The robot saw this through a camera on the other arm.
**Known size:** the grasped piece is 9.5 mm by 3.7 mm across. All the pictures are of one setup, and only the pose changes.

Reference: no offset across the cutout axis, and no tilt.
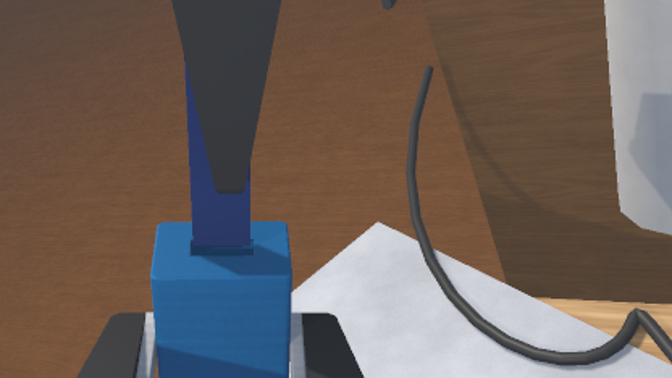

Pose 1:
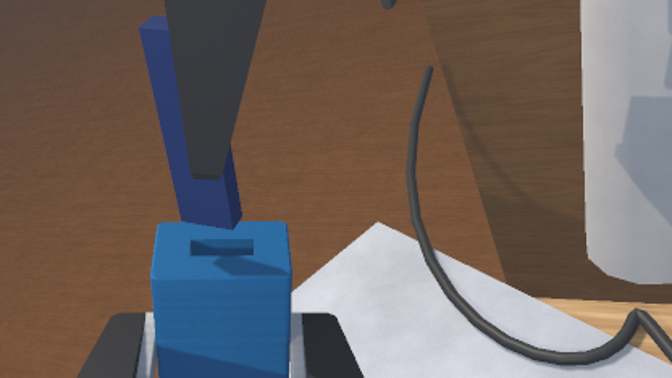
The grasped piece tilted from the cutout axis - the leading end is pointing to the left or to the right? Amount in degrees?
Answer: right, 7°
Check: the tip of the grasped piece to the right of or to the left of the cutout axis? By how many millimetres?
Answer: left, 1.5 mm
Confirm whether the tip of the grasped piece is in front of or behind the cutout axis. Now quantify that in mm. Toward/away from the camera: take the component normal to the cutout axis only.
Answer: in front, 0.9 mm
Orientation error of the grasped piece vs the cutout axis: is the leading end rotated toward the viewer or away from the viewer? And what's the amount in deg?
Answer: away, 4°

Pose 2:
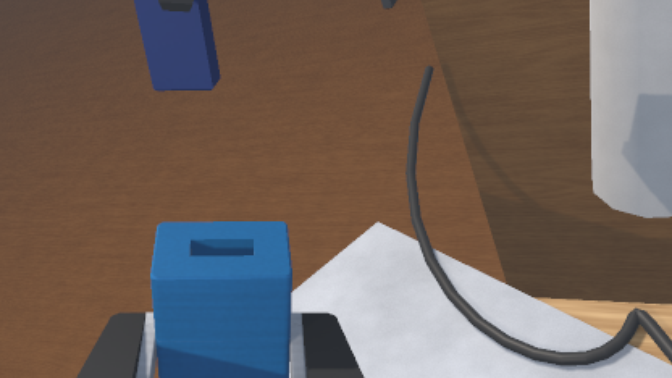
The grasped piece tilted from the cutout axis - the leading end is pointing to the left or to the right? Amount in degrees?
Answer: right, 8°
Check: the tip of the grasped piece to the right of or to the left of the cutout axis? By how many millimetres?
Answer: left, 4.6 mm
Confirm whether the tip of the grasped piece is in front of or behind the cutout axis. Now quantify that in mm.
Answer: in front, 0.1 mm

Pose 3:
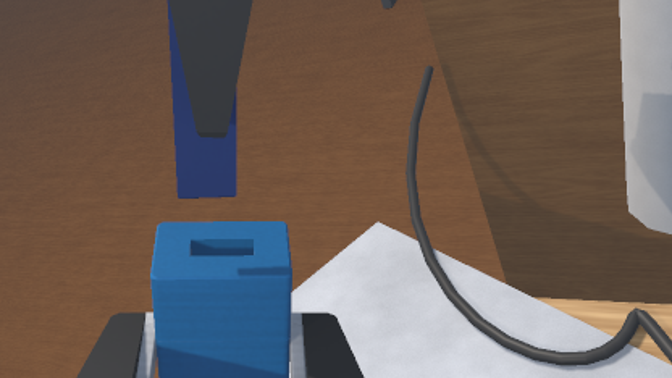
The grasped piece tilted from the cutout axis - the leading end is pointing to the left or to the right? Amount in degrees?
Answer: 0°
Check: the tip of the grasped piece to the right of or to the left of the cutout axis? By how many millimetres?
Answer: left, 2.2 mm
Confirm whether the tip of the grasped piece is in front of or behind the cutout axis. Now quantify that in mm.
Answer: behind, 0.2 mm
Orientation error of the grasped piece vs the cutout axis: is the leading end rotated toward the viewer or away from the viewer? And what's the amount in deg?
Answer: away, 1°

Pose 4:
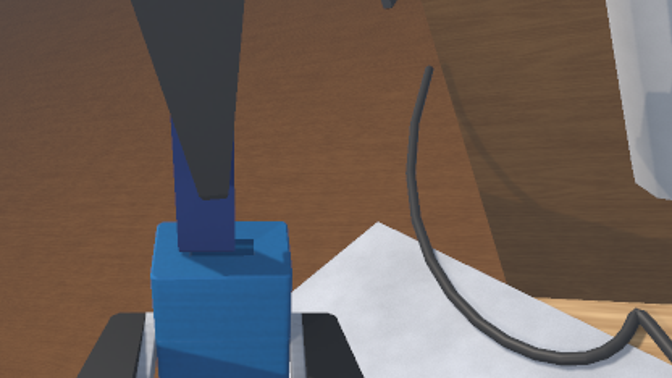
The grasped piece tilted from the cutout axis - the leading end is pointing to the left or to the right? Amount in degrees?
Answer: 0°
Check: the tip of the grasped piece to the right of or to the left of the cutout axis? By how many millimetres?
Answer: left, 2.5 mm
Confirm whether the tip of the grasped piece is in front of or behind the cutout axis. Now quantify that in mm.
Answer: 0.0 mm
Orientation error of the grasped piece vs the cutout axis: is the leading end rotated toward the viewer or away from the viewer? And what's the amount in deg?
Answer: 0°

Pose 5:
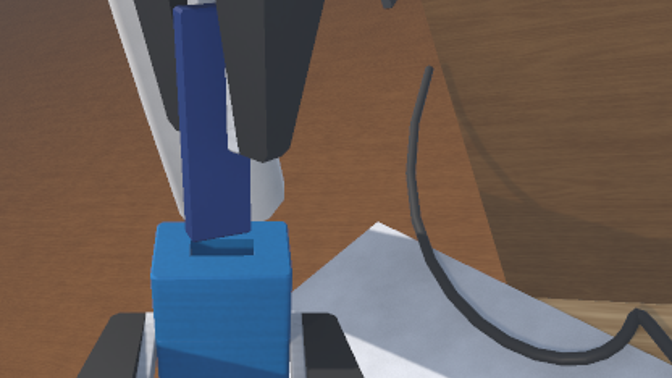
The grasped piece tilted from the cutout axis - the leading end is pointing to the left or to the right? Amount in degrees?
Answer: right, 1°
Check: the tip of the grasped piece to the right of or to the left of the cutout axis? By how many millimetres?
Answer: left, 0.5 mm
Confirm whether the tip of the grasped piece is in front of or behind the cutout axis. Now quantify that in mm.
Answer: in front, 8.8 mm
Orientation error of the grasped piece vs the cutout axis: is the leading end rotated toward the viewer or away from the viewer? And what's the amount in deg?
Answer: toward, 7°

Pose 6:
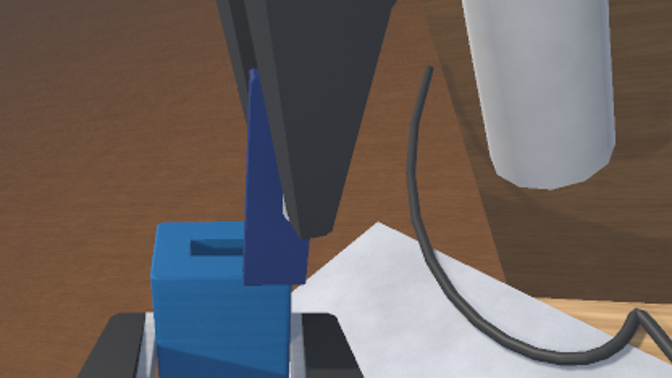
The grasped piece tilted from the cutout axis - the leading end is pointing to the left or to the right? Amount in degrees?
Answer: left, 2°
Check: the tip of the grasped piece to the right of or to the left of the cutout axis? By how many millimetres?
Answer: right, 8.4 mm
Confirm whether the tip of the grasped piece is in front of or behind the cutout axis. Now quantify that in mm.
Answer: in front, 12.7 mm
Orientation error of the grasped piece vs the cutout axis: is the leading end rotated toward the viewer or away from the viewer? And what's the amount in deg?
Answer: away, 3°
